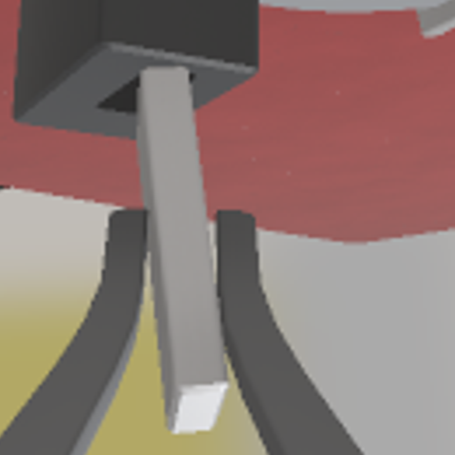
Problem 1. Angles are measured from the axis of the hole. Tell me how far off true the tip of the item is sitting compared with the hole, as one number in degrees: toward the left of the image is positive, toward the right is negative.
7°
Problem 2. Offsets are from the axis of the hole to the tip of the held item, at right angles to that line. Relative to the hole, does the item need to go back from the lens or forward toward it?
Back from the lens, 3.8 mm.
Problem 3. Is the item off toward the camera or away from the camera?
toward the camera
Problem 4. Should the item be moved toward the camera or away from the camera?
away from the camera
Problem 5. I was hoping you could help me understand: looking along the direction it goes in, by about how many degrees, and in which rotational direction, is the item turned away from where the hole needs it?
21° counterclockwise
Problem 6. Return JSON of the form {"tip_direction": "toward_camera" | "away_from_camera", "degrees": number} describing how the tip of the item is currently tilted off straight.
{"tip_direction": "away_from_camera", "degrees": 13}
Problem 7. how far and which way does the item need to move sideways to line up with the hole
2.6 mm left
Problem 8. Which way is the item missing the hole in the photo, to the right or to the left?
It's missing it to the right.
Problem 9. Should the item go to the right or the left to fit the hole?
It should go to the left.
